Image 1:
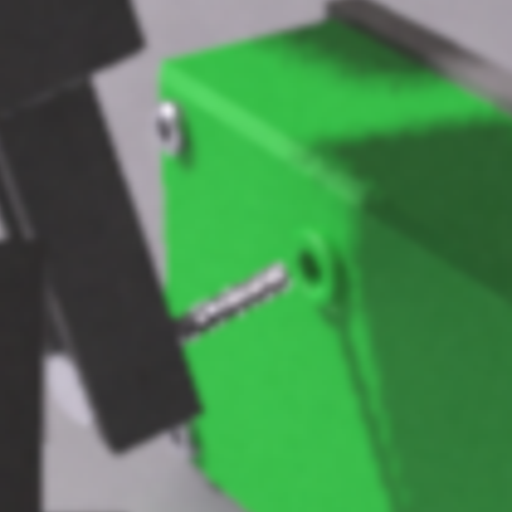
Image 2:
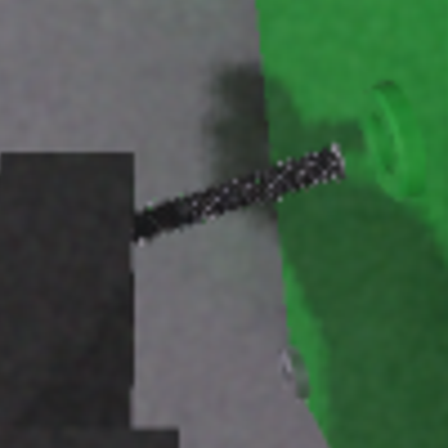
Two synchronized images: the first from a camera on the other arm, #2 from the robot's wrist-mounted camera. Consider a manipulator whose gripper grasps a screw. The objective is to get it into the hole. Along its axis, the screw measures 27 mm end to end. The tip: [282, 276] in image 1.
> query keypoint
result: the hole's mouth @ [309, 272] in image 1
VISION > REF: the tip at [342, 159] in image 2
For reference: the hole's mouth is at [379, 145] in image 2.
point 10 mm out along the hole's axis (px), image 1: [223, 297]
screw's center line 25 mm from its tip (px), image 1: [86, 382]
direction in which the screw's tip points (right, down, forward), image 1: [0.79, -0.43, 0.44]
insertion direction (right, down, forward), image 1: [0.88, -0.27, 0.38]
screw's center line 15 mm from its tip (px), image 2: [147, 223]
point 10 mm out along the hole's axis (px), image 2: [251, 178]
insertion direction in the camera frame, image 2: [0.96, -0.23, 0.17]
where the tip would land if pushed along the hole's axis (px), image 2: [382, 149]
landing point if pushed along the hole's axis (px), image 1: [309, 268]
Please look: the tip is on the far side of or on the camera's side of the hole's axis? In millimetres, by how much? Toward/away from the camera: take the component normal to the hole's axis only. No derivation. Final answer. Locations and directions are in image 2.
camera's side, 0.4 mm
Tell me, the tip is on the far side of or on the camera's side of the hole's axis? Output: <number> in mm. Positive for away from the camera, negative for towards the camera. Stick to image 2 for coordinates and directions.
-0.4
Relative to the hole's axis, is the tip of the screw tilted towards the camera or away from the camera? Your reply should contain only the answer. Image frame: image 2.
towards
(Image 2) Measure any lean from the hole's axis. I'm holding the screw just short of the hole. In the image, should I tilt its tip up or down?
Down
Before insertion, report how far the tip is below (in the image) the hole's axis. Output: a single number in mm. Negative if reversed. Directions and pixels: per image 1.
-0.4
